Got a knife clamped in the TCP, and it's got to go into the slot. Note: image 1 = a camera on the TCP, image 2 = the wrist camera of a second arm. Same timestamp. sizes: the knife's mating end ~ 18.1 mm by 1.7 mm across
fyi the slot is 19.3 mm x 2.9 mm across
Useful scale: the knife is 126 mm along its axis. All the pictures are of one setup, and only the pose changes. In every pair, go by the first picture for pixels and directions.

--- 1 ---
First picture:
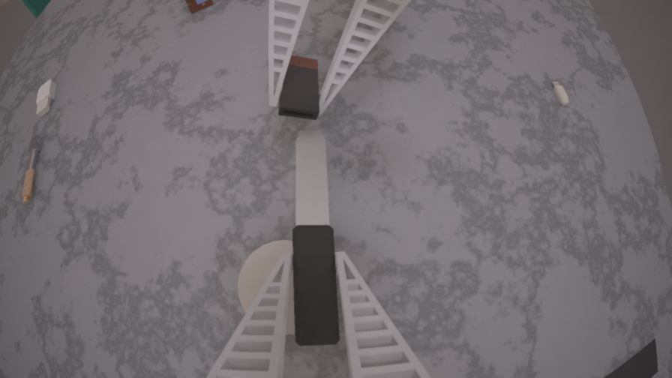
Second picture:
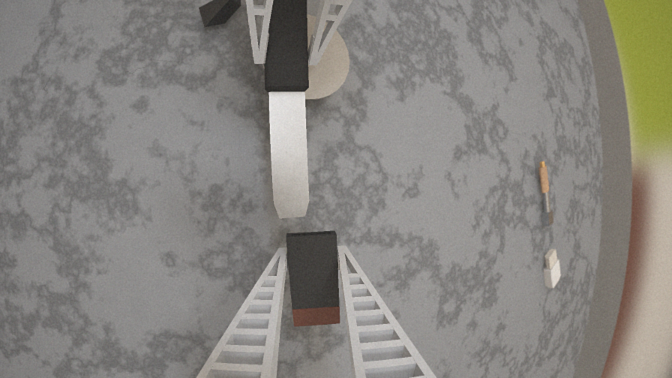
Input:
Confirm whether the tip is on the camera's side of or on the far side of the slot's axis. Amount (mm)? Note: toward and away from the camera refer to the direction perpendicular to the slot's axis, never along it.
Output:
8 mm to the far side
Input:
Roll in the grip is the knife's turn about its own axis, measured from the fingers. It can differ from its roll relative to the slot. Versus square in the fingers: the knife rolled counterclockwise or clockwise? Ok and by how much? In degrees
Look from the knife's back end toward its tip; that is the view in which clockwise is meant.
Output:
5° clockwise
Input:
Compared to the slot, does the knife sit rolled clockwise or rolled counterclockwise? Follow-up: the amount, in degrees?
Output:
11° counterclockwise
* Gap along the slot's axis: 8 mm

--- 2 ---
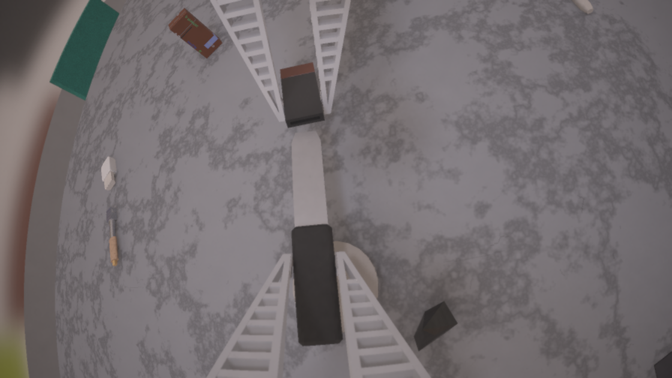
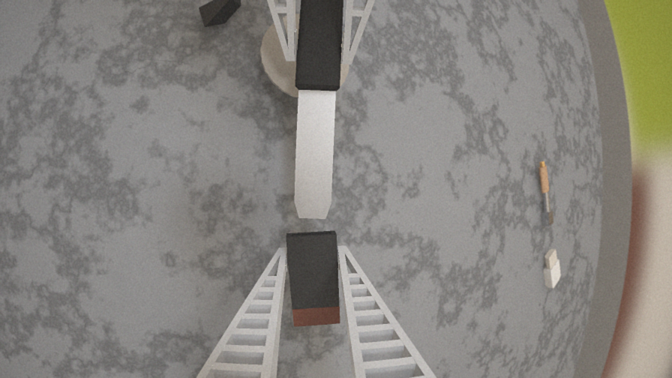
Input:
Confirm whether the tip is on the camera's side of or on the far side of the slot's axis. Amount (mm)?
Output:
3 mm to the far side
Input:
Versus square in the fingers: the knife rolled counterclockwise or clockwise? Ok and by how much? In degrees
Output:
4° counterclockwise
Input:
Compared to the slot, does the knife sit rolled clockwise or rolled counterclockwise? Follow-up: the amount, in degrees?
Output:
3° clockwise
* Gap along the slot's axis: 7 mm

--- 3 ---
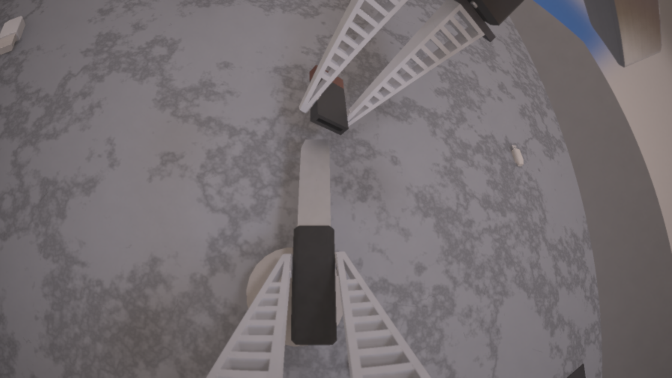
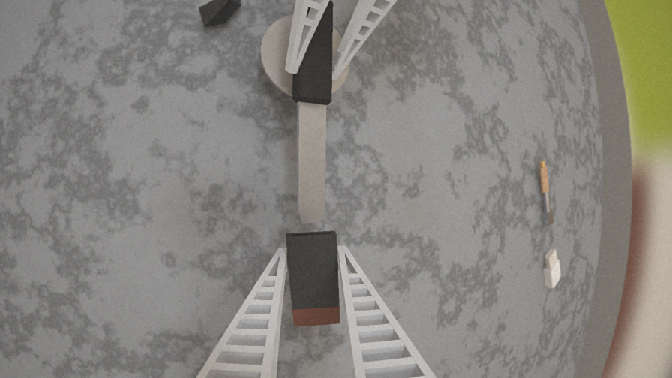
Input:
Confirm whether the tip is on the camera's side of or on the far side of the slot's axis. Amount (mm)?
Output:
11 mm to the far side
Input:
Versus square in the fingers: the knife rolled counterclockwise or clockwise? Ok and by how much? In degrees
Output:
0°
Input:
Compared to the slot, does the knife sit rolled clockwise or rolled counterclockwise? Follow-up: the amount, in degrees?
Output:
37° counterclockwise
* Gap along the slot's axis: 3 mm

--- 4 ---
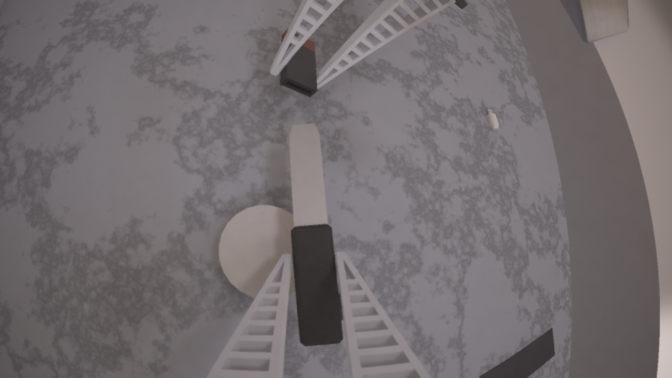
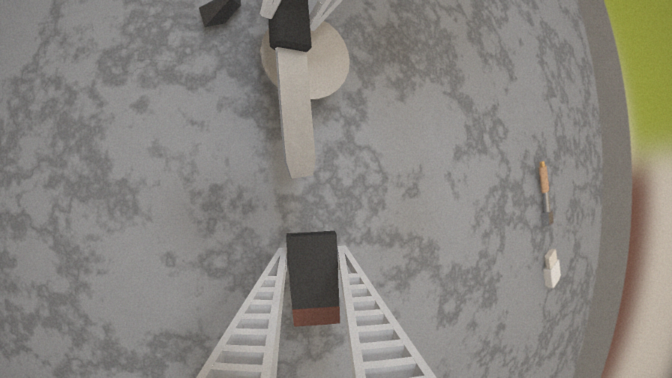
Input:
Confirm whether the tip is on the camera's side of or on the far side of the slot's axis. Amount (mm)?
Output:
2 mm to the far side
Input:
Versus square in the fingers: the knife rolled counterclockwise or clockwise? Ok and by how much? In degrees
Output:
0°
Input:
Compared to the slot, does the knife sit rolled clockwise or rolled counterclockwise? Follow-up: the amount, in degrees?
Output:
39° counterclockwise
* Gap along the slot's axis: 28 mm

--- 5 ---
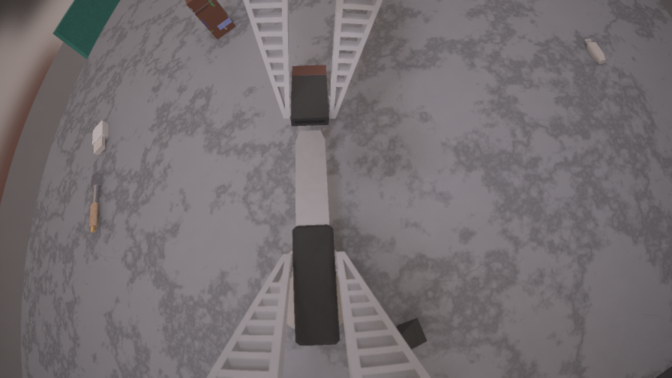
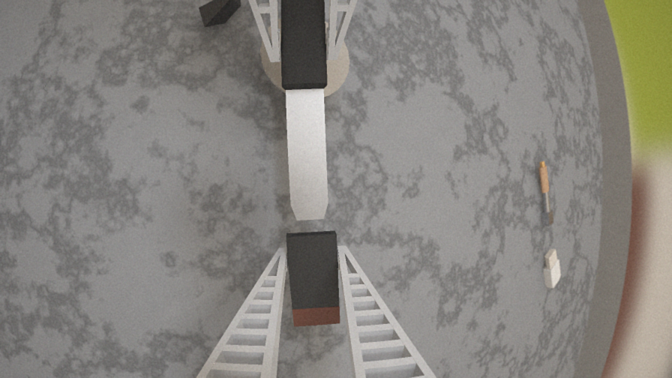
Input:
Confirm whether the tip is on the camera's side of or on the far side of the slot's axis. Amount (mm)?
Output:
0 mm
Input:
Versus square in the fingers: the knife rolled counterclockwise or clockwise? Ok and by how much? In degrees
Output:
0°
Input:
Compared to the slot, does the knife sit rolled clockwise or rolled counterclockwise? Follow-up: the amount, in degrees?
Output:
0°
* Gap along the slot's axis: 7 mm

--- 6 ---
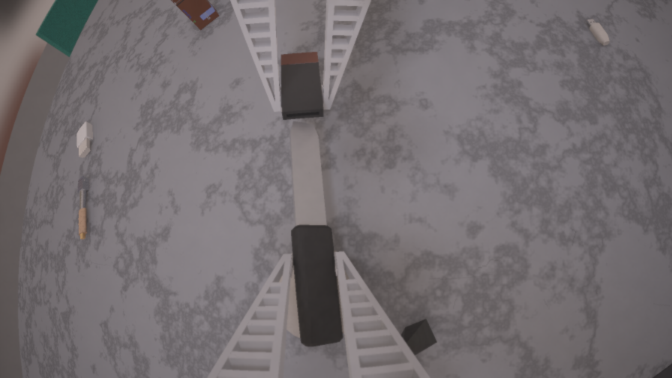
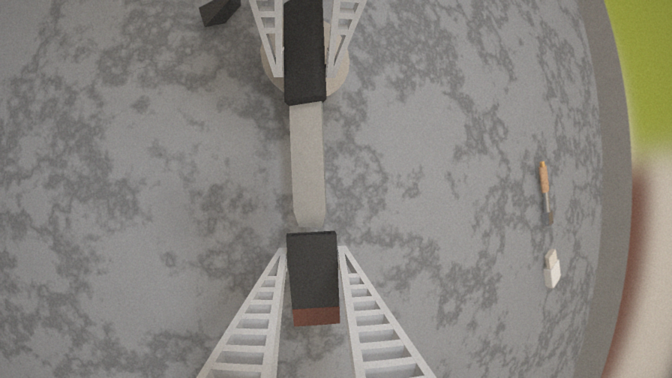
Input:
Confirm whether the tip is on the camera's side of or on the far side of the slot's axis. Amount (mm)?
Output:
6 mm to the far side
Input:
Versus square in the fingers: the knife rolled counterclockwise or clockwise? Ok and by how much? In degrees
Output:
28° clockwise
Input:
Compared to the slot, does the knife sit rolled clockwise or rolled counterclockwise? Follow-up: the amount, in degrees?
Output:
28° clockwise
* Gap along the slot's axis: 2 mm
